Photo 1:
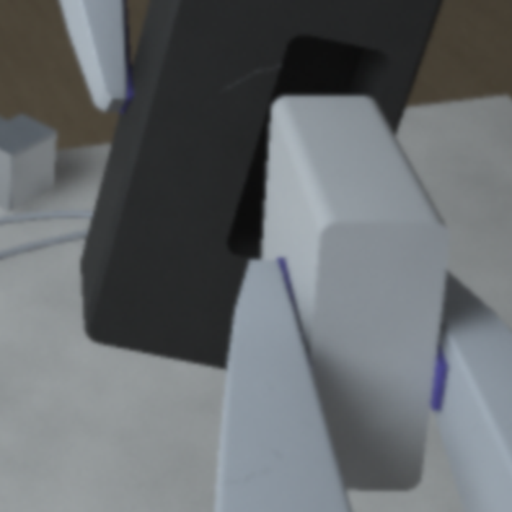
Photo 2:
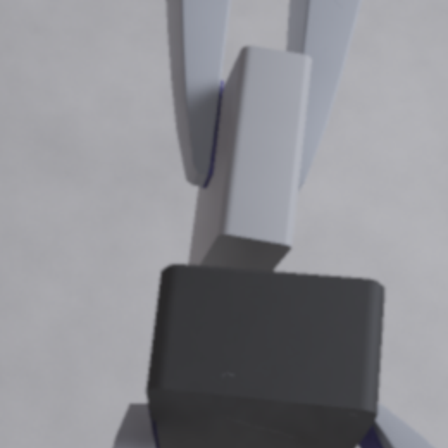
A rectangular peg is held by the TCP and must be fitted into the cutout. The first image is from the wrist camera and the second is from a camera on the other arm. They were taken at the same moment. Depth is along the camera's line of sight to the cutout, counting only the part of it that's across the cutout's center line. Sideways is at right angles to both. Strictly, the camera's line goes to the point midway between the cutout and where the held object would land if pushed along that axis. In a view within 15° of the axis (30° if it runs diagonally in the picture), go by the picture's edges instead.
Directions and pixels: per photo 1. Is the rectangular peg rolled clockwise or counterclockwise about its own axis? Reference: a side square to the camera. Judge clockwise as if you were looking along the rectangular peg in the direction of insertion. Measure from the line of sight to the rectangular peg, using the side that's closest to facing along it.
clockwise
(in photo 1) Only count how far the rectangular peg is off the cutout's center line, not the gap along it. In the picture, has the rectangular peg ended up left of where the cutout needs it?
Yes
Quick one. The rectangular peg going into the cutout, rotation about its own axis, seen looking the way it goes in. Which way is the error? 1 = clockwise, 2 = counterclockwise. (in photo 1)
2
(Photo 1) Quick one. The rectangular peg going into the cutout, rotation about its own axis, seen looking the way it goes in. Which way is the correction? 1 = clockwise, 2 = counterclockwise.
1
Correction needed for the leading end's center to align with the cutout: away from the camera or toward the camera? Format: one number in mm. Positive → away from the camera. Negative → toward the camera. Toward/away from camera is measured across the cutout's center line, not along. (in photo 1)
-2
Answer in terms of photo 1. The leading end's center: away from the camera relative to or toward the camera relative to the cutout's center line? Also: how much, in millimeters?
away, 2 mm
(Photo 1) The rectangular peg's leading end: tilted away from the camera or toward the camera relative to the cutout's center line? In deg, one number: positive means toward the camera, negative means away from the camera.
-1
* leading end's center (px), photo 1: (316, 215)
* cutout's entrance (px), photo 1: (306, 156)
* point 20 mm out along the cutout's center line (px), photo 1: (333, 221)
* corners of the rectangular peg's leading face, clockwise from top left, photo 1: (272, 96), (379, 96), (357, 327), (257, 326)
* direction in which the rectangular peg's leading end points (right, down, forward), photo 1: [0.04, -0.39, 0.92]
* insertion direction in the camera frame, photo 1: [0.02, -0.40, 0.91]
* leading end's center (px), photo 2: (234, 270)
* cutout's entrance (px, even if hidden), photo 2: (228, 328)
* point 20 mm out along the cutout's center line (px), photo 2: (239, 225)
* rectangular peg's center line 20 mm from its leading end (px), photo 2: (246, 171)
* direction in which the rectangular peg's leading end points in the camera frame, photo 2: [-0.16, 0.95, -0.25]
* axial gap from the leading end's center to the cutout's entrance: 12 mm
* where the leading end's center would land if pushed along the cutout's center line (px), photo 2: (227, 333)
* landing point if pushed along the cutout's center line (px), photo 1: (300, 175)
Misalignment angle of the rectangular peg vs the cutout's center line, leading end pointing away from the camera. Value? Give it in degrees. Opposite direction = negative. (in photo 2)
1
